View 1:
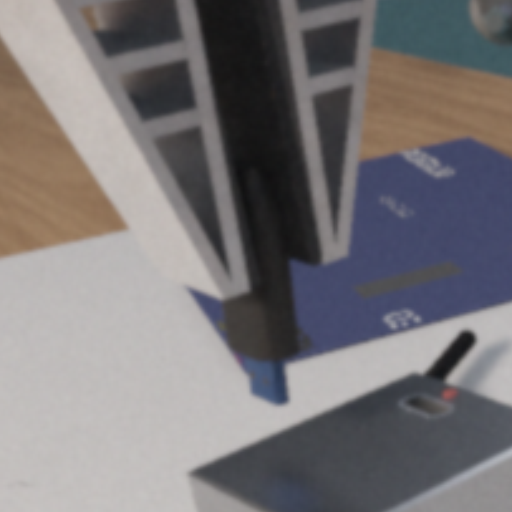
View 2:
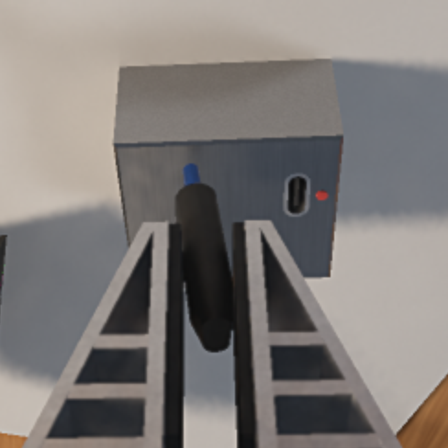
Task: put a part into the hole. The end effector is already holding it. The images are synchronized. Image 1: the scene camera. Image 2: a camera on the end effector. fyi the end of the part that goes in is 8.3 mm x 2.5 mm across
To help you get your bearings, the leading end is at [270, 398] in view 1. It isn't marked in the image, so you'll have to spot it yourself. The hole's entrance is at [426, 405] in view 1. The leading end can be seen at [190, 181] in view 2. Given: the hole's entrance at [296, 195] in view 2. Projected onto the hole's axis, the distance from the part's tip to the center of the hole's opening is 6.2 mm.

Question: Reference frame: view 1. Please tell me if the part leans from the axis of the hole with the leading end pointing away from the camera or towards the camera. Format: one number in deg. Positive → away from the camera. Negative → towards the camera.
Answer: -3.0

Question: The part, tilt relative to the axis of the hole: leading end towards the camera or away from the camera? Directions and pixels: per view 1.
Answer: towards

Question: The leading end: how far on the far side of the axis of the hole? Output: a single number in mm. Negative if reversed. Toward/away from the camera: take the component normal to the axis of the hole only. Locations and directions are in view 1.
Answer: 0

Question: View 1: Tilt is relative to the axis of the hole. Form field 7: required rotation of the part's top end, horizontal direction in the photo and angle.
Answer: Left, 5.7°

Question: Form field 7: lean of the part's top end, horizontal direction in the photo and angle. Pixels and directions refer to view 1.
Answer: Right, 5.7°
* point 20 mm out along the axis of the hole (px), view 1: [400, 275]
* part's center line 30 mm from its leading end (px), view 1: [243, 184]
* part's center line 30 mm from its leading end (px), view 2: [214, 321]
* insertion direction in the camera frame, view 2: [-0.01, -0.77, 0.64]
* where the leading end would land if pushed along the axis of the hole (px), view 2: [190, 156]
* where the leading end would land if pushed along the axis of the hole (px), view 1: [279, 438]

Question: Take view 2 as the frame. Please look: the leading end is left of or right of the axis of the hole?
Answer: left

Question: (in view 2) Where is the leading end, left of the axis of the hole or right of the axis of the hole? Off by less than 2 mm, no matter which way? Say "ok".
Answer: left
